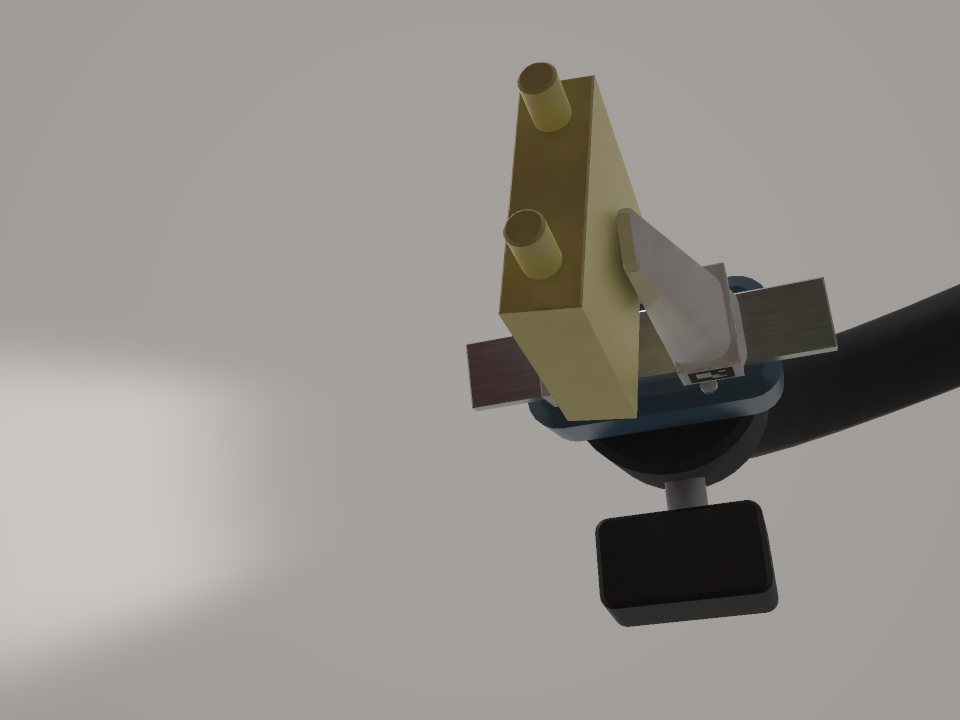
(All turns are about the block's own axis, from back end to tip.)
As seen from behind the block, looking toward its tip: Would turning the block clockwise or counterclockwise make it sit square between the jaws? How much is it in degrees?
7 degrees clockwise
